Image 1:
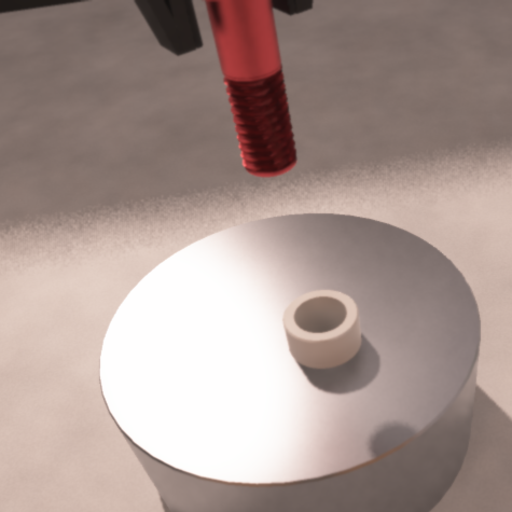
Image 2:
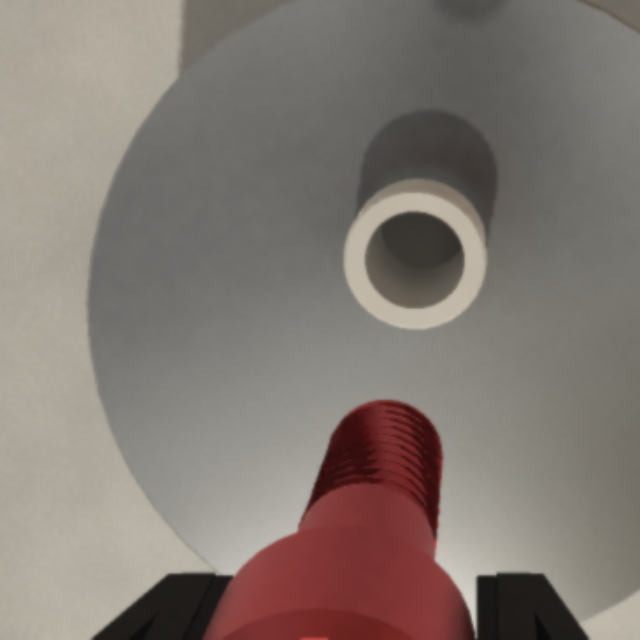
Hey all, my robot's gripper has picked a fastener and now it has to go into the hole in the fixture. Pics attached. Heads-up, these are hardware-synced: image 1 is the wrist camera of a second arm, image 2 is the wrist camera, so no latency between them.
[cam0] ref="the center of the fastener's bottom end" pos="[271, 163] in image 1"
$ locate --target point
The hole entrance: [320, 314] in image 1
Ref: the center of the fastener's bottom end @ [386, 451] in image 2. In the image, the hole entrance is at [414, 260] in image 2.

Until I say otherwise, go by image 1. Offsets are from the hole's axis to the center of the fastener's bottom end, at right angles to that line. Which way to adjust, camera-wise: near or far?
Near.
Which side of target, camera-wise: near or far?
Far.
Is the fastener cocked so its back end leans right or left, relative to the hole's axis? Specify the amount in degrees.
0.0 degrees
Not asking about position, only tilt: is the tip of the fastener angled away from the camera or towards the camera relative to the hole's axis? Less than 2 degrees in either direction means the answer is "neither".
neither
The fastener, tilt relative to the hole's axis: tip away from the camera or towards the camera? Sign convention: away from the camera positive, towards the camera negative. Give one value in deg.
0.0
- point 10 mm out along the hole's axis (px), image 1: [315, 283]
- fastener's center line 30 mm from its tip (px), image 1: [240, 10]
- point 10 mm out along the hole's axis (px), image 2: [409, 278]
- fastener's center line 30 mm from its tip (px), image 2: [351, 612]
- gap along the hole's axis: 35.7 mm
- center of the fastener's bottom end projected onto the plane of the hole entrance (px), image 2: [409, 346]
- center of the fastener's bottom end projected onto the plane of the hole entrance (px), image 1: [296, 289]
